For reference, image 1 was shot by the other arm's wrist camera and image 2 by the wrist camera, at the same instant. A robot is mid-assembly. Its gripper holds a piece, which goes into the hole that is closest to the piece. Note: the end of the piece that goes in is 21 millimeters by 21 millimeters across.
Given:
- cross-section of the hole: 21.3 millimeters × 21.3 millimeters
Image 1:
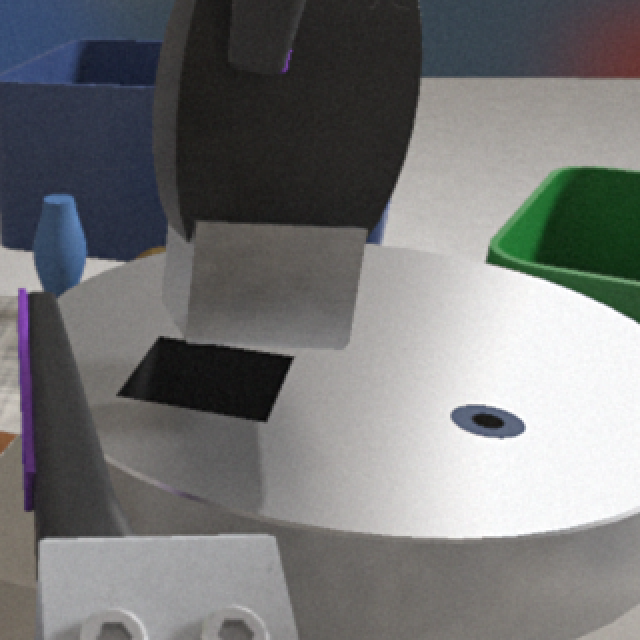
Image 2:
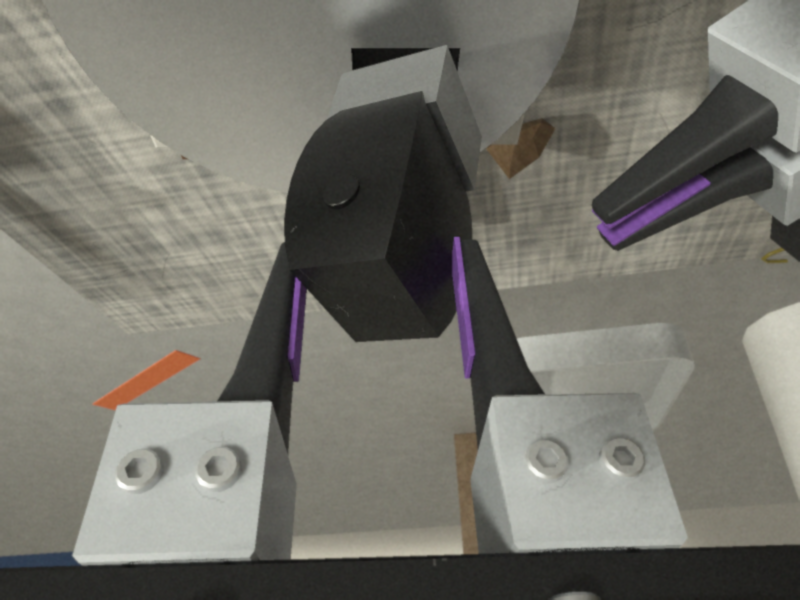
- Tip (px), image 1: (247, 327)
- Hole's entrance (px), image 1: (208, 375)
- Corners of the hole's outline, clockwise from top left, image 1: (159, 335), (295, 356), (266, 423), (115, 396)
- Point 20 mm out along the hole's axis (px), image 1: (217, 245)
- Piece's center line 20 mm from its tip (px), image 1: (265, 179)
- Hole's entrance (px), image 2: (404, 93)
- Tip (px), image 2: (414, 102)
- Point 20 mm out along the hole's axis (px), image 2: (408, 163)
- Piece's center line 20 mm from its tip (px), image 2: (397, 178)
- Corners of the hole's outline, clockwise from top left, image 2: (350, 48), (460, 47), (450, 131), (355, 132)
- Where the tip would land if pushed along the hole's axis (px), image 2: (412, 71)
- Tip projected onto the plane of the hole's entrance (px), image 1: (242, 386)
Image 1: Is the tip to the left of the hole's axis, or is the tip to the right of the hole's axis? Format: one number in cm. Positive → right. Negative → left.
0.49
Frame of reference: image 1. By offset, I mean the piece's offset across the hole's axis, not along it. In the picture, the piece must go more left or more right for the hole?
More left
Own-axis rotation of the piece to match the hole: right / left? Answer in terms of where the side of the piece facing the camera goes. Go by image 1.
Left
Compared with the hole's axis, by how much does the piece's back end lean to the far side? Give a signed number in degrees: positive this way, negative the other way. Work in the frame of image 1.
11
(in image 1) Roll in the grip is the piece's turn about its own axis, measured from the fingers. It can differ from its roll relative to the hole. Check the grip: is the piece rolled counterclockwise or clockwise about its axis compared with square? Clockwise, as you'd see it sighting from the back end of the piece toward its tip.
Counterclockwise
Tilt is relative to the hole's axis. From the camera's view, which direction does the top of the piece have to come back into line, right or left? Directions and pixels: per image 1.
Left
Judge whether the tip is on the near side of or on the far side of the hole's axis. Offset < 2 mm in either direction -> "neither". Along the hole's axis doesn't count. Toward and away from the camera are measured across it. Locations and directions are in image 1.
Near side
